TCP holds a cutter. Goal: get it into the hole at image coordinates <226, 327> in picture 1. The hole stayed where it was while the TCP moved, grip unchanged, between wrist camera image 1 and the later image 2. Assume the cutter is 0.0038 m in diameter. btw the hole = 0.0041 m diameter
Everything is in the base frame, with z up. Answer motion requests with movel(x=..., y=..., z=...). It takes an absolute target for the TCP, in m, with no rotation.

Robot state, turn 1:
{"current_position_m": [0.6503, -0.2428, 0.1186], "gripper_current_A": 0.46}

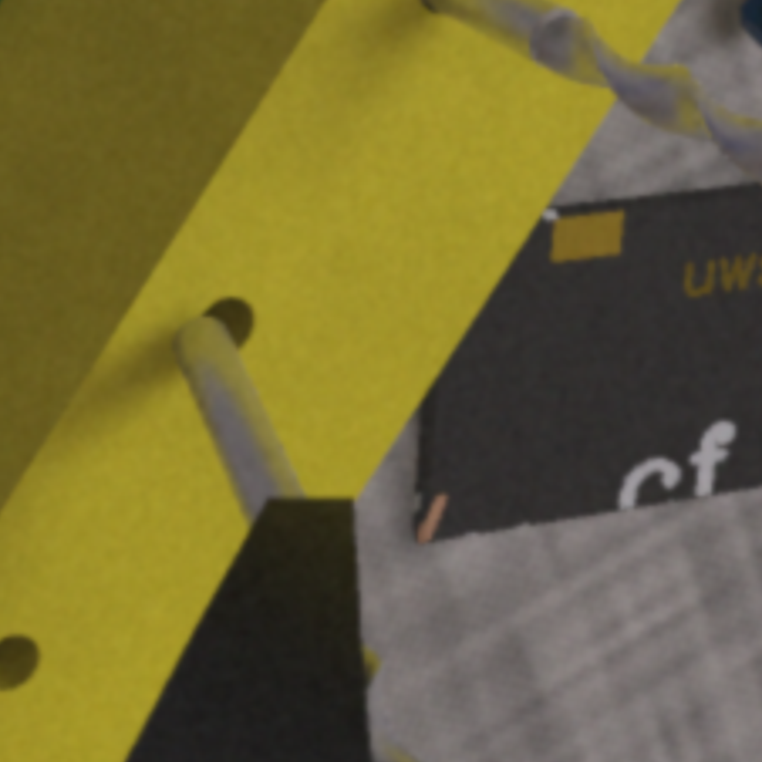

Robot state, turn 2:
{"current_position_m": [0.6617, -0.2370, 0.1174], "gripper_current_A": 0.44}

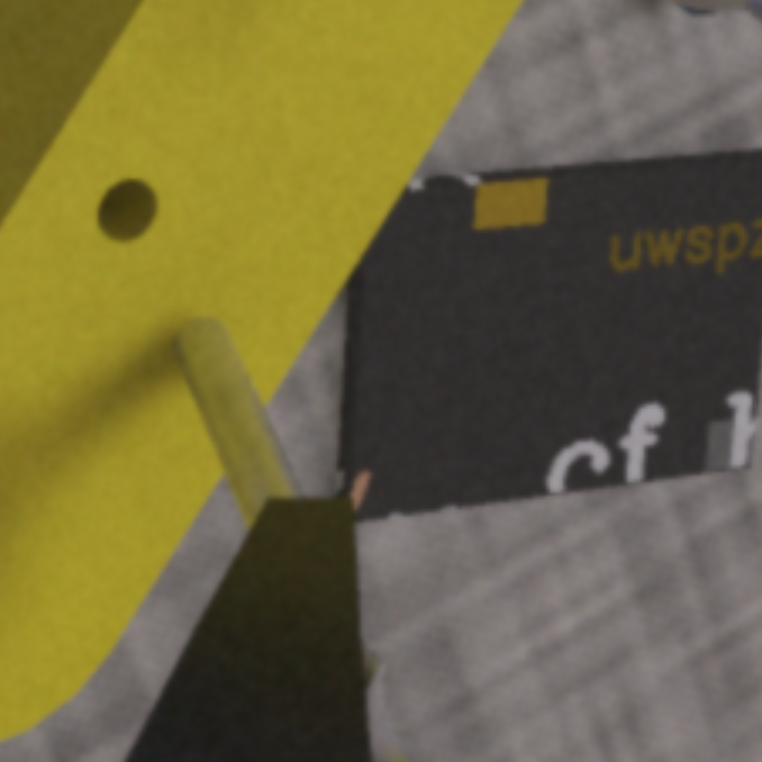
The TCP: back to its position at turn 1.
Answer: movel(x=0.6503, y=-0.2428, z=0.1186)
